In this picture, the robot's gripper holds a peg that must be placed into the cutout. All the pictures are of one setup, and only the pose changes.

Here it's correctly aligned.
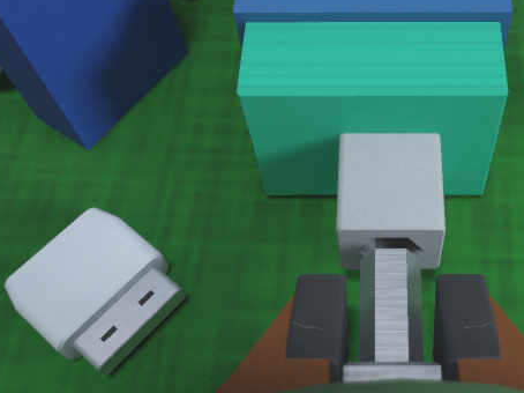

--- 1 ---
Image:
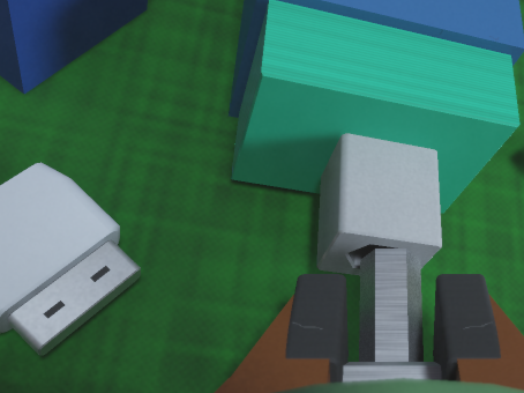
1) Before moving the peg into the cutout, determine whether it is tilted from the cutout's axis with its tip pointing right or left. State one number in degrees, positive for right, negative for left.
0.0

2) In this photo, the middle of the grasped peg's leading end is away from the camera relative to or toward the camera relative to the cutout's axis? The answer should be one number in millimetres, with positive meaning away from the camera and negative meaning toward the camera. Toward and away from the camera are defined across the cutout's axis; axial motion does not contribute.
0.2

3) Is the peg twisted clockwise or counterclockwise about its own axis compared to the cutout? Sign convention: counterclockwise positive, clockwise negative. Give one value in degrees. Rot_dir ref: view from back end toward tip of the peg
18.5
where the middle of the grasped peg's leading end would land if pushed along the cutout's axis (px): (390, 259)

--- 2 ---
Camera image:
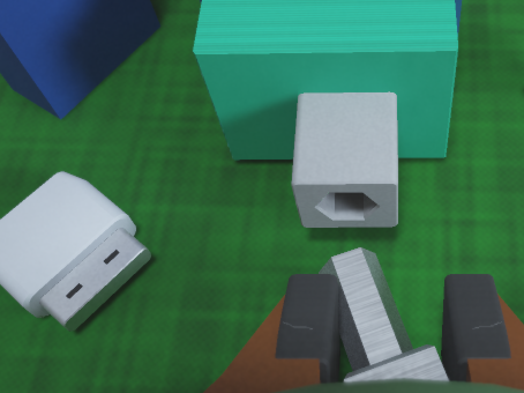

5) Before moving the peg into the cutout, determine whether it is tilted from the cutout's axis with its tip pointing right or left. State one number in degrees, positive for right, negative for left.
-20.2

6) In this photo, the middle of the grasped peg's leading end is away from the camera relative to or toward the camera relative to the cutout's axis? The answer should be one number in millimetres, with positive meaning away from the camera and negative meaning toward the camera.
1.9

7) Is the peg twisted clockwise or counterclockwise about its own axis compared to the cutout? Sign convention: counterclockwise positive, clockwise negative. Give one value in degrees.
-1.0
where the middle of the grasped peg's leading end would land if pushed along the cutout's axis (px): (348, 211)

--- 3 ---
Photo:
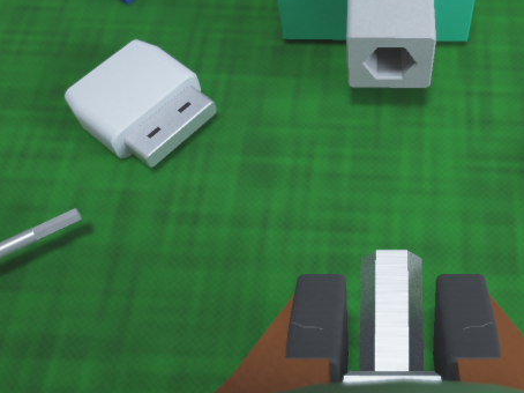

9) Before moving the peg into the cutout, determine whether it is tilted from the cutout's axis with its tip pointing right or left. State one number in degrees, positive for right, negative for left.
0.5

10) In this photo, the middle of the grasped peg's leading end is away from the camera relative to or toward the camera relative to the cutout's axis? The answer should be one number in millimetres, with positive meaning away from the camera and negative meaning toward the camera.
-5.0

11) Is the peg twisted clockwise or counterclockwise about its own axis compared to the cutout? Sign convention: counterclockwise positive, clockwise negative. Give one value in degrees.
1.3
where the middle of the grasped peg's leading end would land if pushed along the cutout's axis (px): (389, 49)

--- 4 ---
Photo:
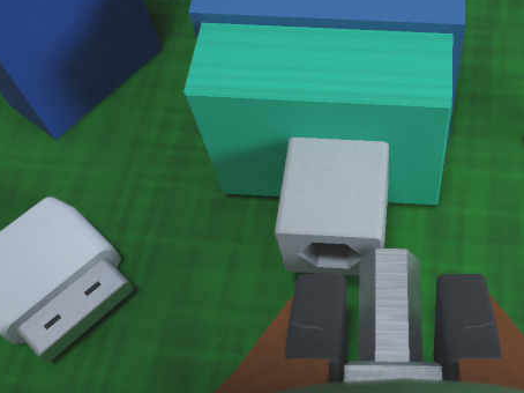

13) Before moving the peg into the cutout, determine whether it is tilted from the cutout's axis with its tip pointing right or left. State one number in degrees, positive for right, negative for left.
-3.6

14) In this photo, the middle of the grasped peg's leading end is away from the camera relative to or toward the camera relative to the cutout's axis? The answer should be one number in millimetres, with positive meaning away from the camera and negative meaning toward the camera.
-2.0

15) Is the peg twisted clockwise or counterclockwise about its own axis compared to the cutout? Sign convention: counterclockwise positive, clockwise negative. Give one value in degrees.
-2.5
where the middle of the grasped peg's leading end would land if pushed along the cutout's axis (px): (389, 256)
